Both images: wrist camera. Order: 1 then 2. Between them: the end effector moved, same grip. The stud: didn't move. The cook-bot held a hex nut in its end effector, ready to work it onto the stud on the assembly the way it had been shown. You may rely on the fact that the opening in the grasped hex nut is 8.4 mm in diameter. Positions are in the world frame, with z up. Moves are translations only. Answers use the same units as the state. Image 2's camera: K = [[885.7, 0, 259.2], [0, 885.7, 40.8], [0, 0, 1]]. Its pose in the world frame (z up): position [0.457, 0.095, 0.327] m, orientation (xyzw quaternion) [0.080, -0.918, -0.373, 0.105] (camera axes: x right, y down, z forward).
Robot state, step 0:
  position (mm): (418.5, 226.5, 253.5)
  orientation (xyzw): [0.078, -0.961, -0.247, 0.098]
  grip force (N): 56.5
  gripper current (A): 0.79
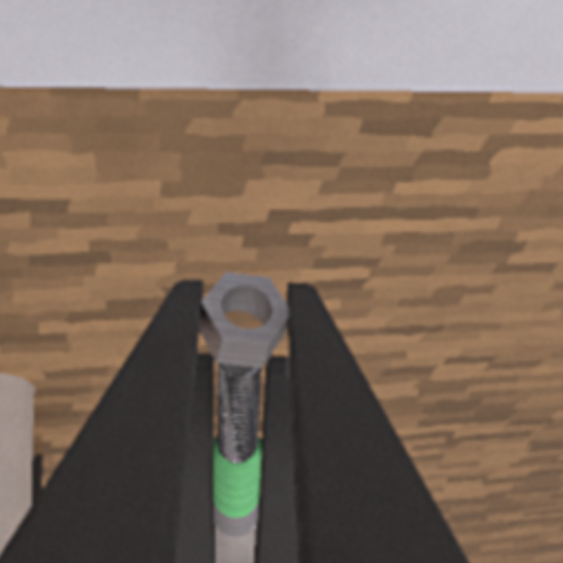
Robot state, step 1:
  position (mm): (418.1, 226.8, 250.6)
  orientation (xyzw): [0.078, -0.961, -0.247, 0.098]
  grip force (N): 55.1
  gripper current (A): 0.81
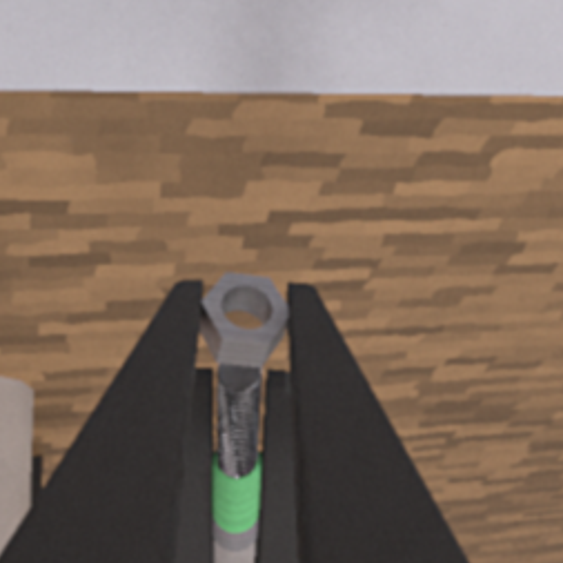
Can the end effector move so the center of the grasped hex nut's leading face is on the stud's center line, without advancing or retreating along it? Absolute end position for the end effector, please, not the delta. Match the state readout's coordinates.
(418.2, 226.6, 252.0)
